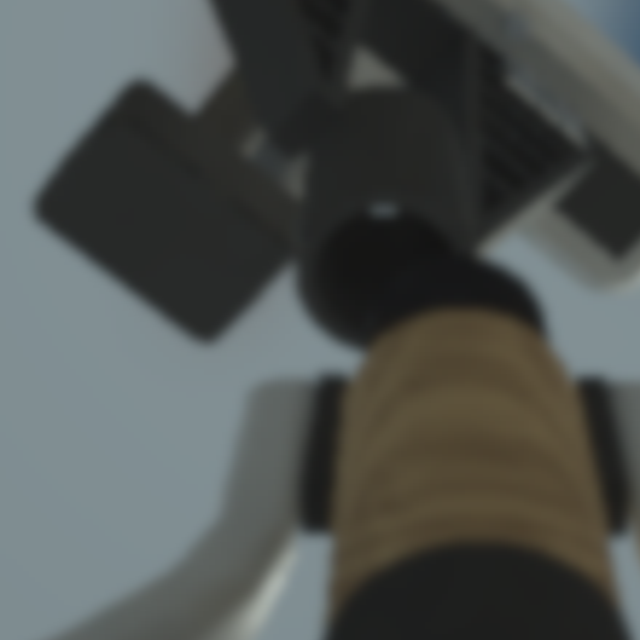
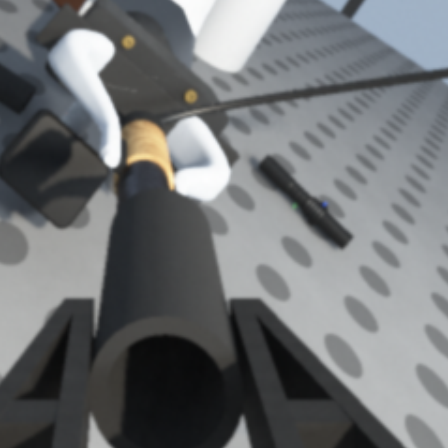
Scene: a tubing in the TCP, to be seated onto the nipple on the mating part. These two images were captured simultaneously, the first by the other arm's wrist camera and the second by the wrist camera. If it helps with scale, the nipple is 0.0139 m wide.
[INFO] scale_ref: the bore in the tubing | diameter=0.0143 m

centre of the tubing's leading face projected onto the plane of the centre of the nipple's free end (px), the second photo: (152, 168)
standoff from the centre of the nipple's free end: 29.6 mm

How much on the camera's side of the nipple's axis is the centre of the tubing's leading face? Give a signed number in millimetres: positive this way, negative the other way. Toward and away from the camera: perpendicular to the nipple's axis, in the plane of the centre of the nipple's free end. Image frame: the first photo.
-9.3

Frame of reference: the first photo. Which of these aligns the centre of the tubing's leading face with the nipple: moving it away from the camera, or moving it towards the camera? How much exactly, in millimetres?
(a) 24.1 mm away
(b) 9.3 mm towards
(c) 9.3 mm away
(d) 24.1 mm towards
b
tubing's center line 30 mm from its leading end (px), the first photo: (383, 165)
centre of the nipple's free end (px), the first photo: (455, 317)
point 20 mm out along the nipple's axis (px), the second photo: (148, 266)
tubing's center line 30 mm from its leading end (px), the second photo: (165, 372)

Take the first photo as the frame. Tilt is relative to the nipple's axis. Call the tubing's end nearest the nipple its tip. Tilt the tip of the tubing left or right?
Left

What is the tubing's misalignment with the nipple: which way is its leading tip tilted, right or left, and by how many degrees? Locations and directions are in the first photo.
Right, 2 degrees
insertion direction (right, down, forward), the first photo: [0.02, 0.29, -0.96]
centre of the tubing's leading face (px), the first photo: (386, 274)
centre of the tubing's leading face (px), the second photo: (160, 238)
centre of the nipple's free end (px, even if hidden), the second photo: (145, 214)
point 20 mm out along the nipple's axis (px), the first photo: (450, 222)
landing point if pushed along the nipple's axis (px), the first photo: (379, 423)

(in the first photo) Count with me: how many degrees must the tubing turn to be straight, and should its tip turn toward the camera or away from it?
2 degrees, toward the camera.

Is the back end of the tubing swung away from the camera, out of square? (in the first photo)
No
